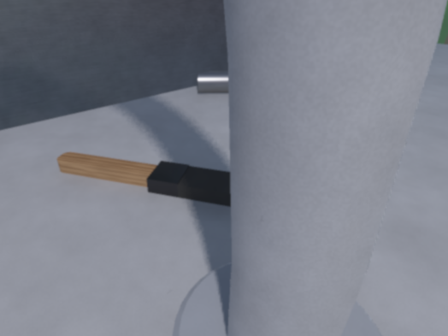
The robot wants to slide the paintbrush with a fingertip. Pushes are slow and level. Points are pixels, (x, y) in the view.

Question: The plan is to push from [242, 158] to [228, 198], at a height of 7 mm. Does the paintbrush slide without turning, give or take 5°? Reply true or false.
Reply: false
